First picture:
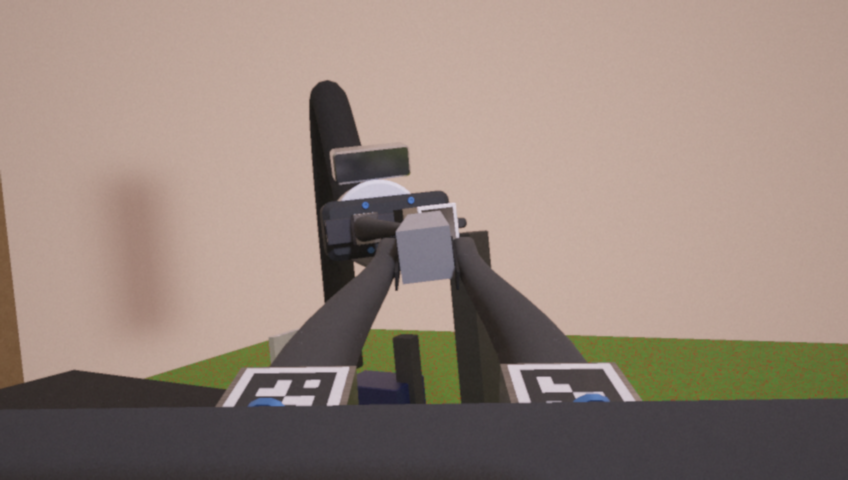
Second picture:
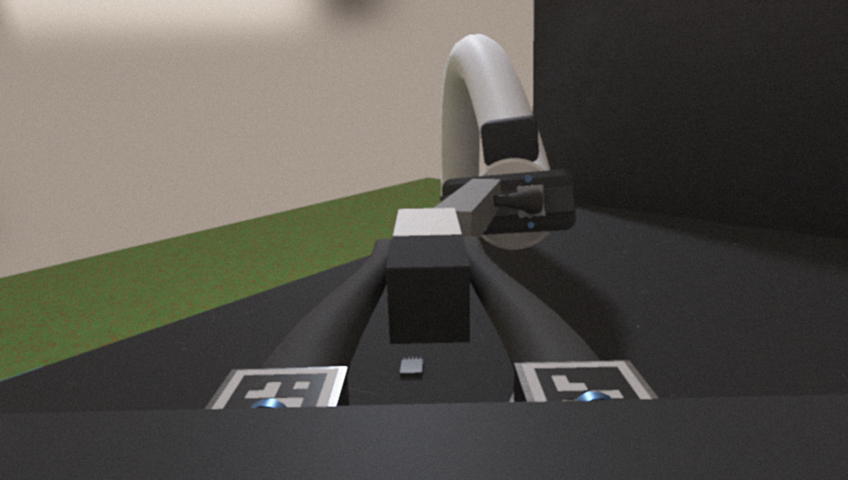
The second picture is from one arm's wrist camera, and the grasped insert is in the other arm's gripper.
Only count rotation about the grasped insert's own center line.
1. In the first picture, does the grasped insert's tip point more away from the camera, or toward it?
Away
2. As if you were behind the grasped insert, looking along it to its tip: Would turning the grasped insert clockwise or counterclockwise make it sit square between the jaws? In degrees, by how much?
Clockwise, 6.2°
